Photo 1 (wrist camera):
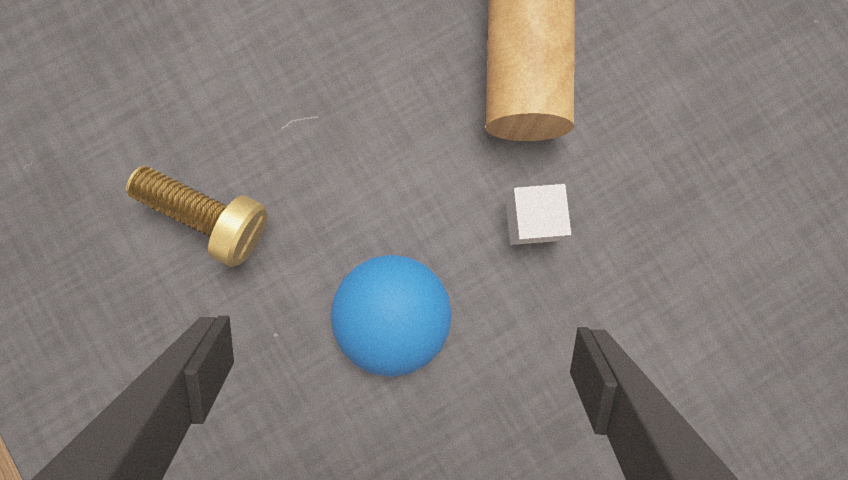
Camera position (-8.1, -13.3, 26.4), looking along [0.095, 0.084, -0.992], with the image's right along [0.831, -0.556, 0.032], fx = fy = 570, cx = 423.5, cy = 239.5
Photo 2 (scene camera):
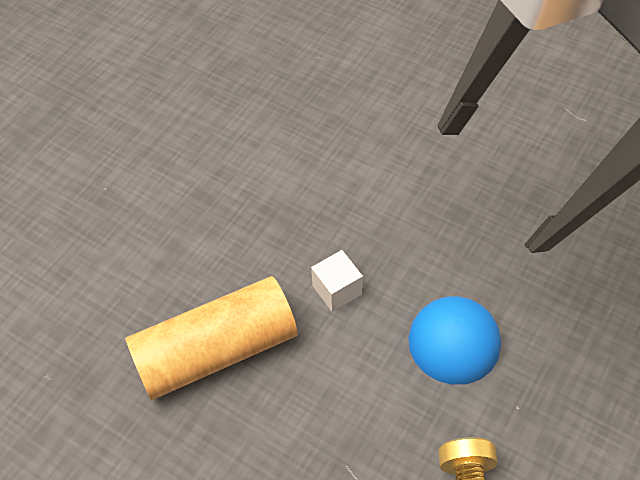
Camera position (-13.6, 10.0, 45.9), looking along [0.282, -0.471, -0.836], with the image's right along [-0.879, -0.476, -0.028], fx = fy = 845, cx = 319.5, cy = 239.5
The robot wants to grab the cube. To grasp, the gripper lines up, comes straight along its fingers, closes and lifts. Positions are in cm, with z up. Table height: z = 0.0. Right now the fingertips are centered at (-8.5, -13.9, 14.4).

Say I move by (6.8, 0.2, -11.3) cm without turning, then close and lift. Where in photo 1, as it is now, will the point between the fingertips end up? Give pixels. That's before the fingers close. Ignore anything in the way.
(540, 231)

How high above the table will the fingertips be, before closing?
3.1 cm

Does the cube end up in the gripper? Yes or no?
No

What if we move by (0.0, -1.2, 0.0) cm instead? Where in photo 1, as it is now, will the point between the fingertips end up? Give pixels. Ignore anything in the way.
(436, 393)

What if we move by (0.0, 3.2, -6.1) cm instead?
(348, 246)

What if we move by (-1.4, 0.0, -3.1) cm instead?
(358, 368)
